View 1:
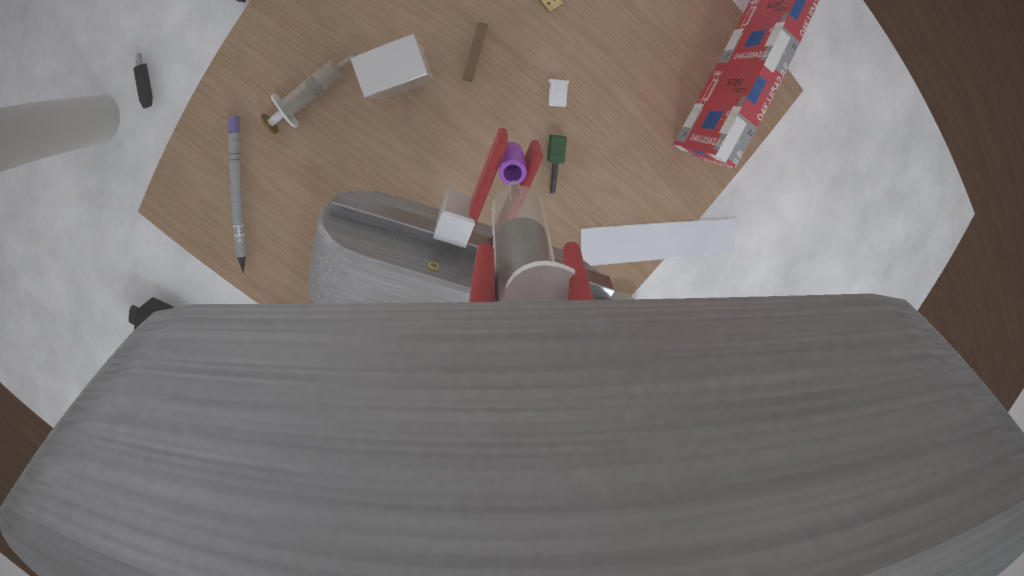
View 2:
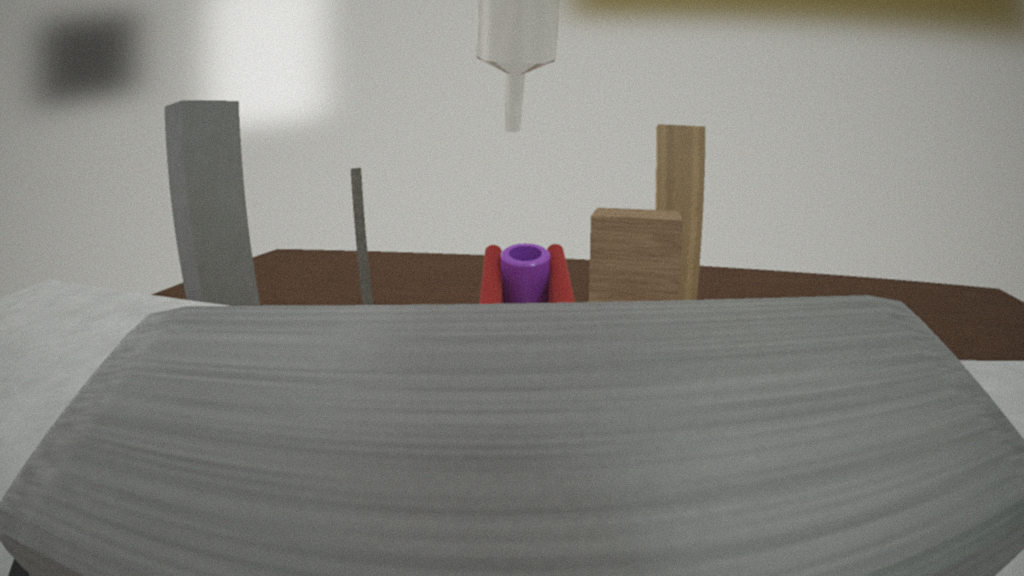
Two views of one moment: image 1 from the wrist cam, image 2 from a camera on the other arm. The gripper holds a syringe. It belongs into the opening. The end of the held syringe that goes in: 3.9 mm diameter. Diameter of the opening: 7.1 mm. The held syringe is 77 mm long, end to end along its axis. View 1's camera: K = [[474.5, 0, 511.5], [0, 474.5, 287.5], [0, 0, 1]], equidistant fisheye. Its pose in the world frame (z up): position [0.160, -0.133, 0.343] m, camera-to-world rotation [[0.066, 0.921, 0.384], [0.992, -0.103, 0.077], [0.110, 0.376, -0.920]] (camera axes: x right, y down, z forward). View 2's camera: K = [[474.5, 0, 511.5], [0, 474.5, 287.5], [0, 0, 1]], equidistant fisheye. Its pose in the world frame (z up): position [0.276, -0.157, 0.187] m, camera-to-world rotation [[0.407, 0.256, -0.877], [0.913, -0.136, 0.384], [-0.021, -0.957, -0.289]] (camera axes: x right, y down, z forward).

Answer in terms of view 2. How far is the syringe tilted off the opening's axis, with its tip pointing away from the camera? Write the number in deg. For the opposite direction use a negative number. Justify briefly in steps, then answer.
If it were straight, the syringe would be seen about 78° from end-on
It's seen about 74° from end-on
Its rear end leans 78 - 74 = 4° toward the camera, so its tip points away from the camera
Final answer: 4

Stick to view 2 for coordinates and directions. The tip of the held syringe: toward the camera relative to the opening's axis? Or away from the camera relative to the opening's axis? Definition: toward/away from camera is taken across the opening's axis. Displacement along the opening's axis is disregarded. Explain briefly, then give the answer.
View 2: tip at (512,130), opening at (525,253)
View 1: tip at (514,184), opening at (512,173)
Let g be the gap along the axis, d the offset away from view 2's camera, and s the offset to the right in view 2
s ≈ -2.4 mm
In view 2 it looks 24.9 mm out along the axis: 0.89 g + 0.46 d + 0.01 s = 24.9
In view 1 it looks 3.8 mm out along the axis: 0.38 g - 0.84 d + 0.4 s = 3.8
Solving: g = 25.1 mm, d = 5.7 mm
Final answer: away

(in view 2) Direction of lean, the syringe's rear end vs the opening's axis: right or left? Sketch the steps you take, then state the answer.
Tip at (512,130)
20 mm back along its center line: (516,32)
If it were straight, that would be at (510,31)
The difference has a component of 6.1 px right
At about 5.29 px/mm, that's 6.1 / 5.29 = 1.2 mm
Its rear end leans asin(1.2 / 20) = 3° that way, so its tip points left
Final answer: right

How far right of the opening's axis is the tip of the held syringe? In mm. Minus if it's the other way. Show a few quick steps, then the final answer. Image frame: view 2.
Tip at (512,130), opening at (525,253)
Gap along the axis ≈ 25.1 mm
Pushed straight in, it lands at (514,241)
Its miss has a component of 10.9 px left
Scale that way ≈ 4.62 px/mm
Offset = 10.9 / 4.62 = 2.4 mm
Final answer: -2.4
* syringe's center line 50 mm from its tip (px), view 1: (526,283)
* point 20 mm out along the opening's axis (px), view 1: (514,195)
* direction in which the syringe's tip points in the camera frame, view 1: [-0.05, -0.65, 0.76]
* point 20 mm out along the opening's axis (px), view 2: (524,161)
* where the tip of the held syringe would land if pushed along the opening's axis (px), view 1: (512,158)
